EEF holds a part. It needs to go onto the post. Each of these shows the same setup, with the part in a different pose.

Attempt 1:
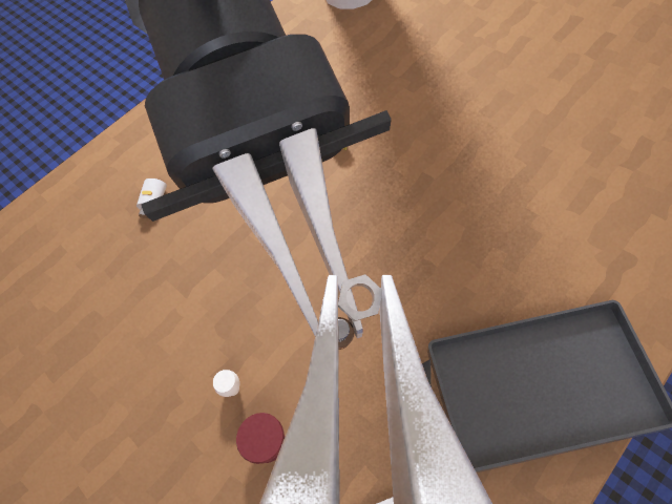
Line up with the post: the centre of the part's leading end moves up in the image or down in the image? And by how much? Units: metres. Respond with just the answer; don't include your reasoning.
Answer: 0.008 m down
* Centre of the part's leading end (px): [358, 299]
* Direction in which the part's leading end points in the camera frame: [-0.03, 0.18, 0.98]

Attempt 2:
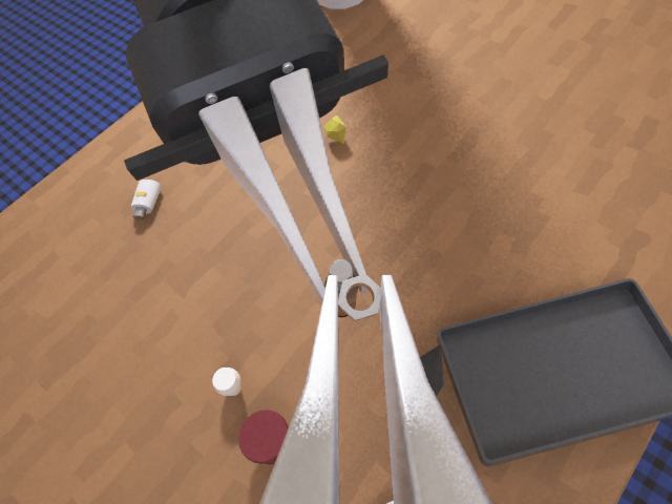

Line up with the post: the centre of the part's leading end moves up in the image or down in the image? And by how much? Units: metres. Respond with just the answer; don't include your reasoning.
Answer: 0.011 m up
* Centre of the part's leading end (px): [359, 299]
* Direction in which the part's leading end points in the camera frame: [0.00, 0.21, 0.98]
